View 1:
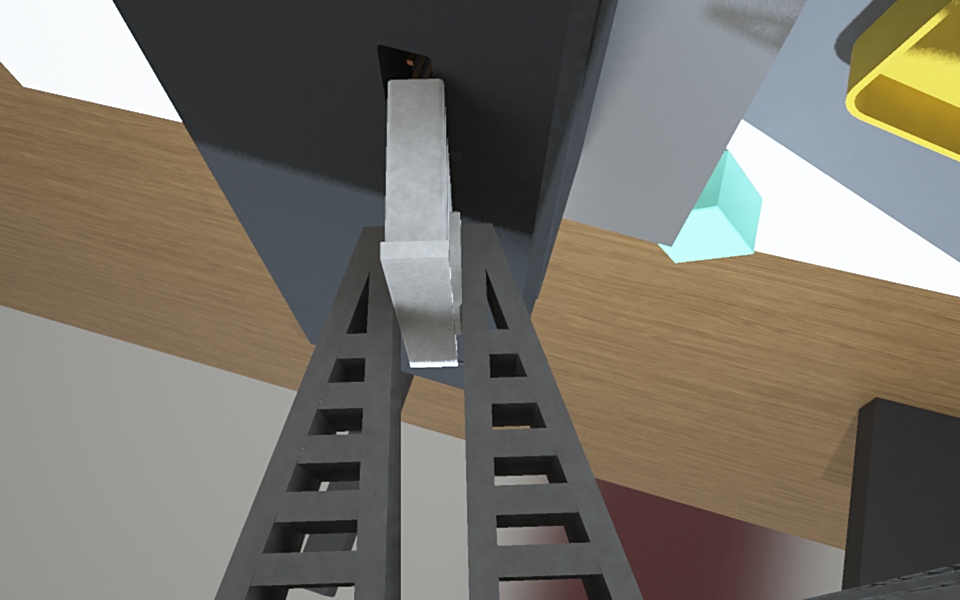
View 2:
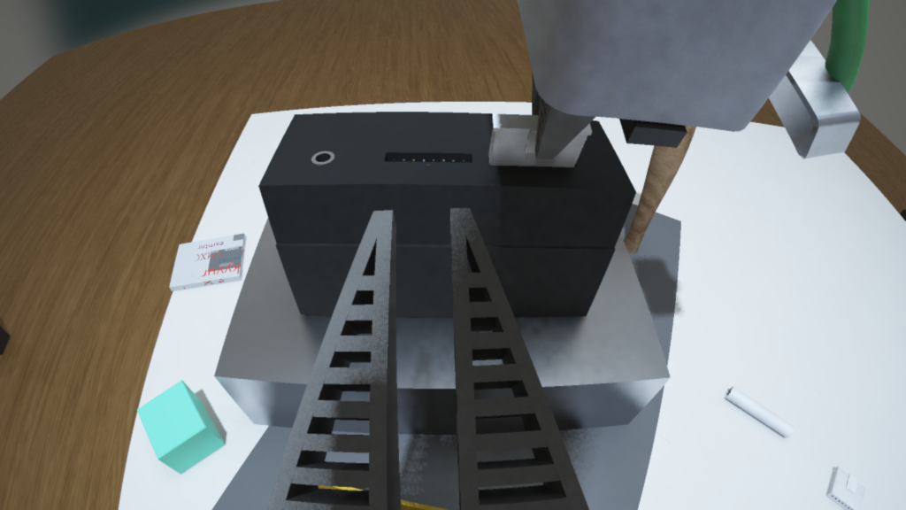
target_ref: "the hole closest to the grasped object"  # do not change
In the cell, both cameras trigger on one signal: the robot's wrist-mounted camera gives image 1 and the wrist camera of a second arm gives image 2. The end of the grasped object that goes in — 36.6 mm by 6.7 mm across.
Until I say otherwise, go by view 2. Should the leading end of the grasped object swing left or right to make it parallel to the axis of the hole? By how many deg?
right, 3.9°
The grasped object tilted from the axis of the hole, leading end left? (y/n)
yes
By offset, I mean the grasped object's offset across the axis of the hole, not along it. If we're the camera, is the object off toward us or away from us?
toward us
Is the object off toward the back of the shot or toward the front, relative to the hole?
Toward the front
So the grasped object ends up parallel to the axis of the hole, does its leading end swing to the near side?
yes
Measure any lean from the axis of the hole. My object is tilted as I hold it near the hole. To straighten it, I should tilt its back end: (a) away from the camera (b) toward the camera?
a
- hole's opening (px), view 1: [414, 143]
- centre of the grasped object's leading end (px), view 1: [425, 163]
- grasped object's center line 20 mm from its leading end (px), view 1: [426, 291]
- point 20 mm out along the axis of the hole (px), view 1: [364, 263]
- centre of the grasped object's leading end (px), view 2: [531, 160]
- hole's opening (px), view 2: [534, 160]
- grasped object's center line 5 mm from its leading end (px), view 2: [534, 153]
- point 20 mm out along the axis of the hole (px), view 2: [542, 120]
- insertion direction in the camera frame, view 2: [-0.04, 0.69, 0.73]
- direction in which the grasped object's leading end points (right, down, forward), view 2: [-0.03, 0.41, 0.91]
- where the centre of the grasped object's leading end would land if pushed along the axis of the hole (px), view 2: [531, 163]
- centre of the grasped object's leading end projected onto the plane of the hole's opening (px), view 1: [428, 154]
